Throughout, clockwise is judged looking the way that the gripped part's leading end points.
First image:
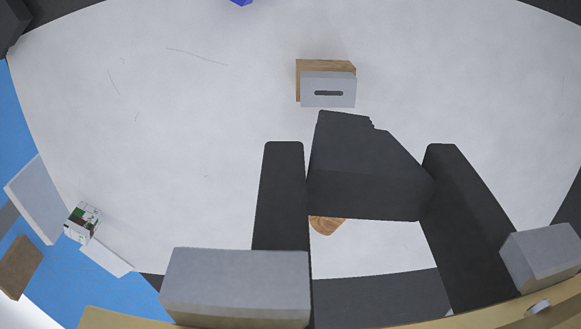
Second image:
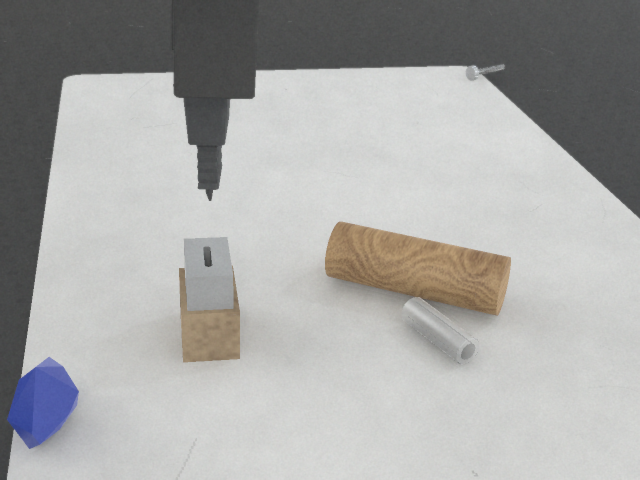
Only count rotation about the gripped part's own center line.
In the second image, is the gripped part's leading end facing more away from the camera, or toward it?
away
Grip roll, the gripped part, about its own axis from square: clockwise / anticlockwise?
clockwise
